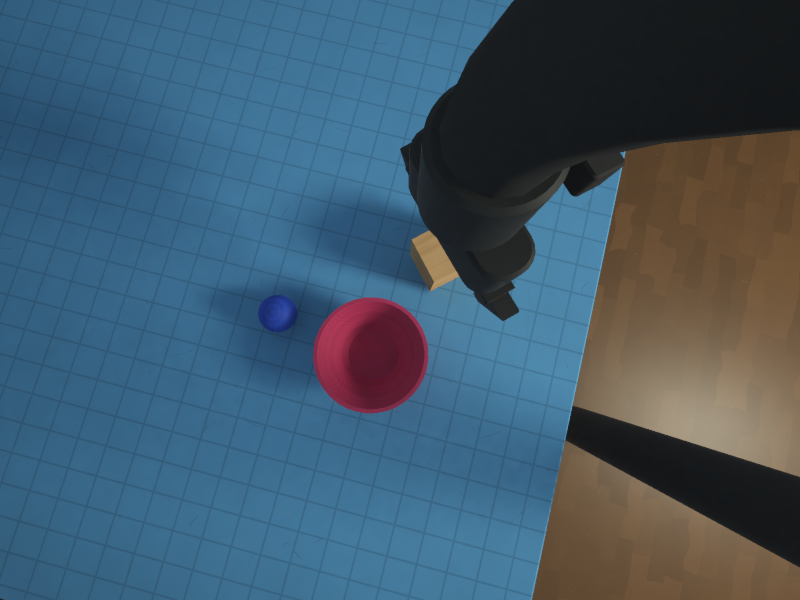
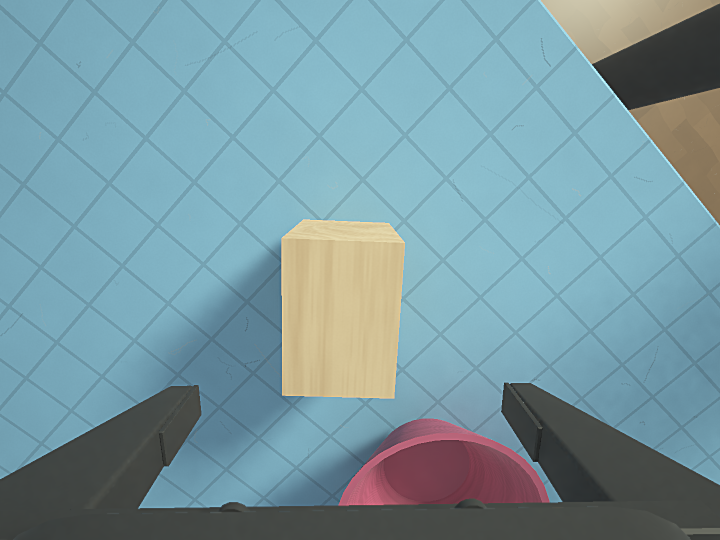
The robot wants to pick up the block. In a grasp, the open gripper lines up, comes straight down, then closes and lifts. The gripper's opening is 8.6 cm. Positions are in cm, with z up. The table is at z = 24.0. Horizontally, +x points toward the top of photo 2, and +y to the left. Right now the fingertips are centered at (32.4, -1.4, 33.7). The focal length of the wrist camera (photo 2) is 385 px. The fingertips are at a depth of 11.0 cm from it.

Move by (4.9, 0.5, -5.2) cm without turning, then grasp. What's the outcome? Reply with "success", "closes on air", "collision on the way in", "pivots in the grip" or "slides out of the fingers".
closes on air
